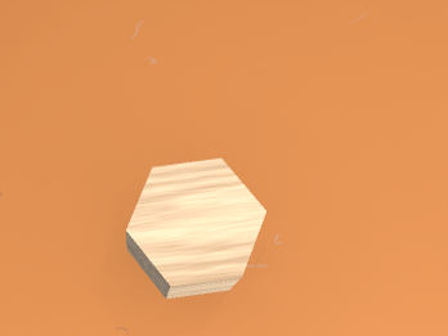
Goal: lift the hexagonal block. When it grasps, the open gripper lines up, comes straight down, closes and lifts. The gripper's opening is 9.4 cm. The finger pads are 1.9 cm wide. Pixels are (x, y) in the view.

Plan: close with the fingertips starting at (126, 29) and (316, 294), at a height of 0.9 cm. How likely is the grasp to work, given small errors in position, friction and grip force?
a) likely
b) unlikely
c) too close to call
c
